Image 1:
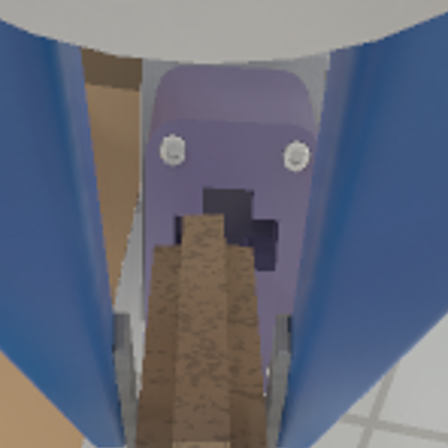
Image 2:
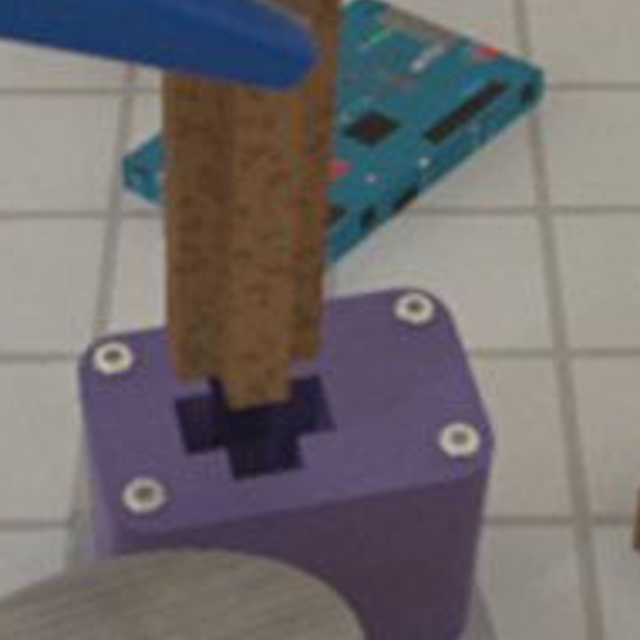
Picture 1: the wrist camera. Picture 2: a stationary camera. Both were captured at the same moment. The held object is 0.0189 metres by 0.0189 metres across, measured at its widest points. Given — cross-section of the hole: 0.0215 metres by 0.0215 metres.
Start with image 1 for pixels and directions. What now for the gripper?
Move the held object 4.5 mm to the right and 2.8 mm away from the viewer. Then push it straight in.

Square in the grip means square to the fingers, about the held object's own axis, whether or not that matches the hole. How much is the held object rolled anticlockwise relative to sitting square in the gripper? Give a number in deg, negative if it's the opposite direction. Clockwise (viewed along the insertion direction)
0

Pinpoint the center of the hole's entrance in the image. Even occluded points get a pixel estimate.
(225, 243)

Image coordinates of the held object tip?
(203, 265)

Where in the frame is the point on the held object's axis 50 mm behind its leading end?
(202, 381)

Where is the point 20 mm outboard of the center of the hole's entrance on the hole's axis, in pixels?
(226, 278)

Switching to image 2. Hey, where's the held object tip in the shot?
(242, 348)

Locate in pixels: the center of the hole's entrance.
(253, 414)

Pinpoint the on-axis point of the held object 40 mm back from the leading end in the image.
(247, 132)

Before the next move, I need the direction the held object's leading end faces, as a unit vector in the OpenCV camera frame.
[-0.05, 0.63, 0.78]

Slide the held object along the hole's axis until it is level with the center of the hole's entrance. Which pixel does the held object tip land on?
(242, 442)

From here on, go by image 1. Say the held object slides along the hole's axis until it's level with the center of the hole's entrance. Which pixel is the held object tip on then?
(204, 229)
